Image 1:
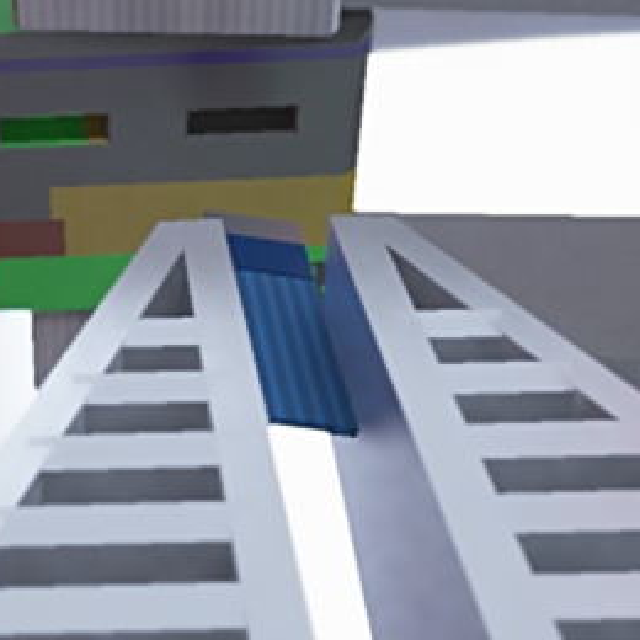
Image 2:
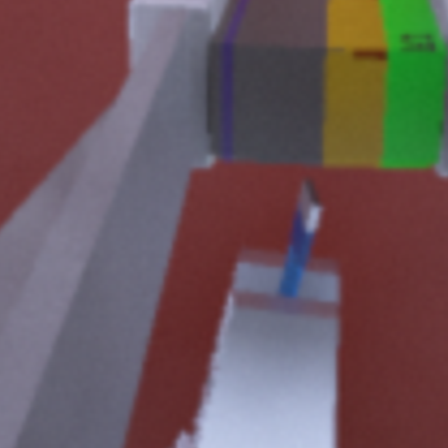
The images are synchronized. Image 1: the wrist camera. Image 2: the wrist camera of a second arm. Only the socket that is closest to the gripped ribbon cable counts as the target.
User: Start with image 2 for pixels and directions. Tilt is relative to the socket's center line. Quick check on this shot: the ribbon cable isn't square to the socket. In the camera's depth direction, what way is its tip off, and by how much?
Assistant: Toward the camera, 2°
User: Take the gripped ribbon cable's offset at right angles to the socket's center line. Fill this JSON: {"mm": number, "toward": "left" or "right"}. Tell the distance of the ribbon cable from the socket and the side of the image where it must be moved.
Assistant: {"mm": 4.3, "toward": "left"}
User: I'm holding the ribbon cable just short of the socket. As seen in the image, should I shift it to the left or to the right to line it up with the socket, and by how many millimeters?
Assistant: To the left, 4.3 mm
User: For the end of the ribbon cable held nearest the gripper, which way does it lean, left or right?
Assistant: left
